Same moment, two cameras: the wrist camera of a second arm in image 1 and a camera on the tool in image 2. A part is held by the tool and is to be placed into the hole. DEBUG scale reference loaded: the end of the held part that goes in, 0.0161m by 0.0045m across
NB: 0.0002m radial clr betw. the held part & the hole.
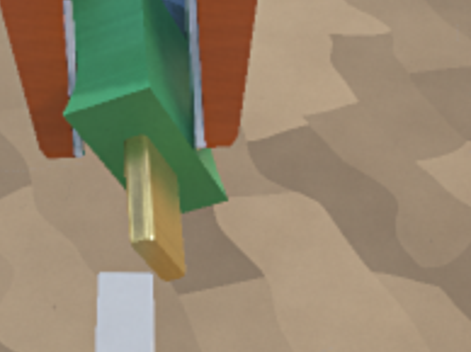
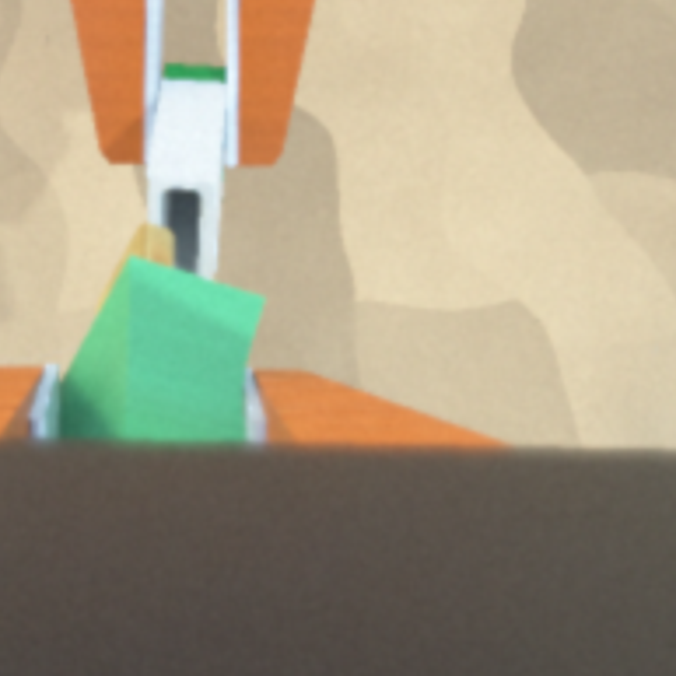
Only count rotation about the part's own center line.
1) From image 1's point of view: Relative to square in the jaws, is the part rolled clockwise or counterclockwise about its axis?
counterclockwise
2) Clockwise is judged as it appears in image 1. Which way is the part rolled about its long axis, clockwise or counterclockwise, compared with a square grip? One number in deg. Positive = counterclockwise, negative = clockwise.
+21.8
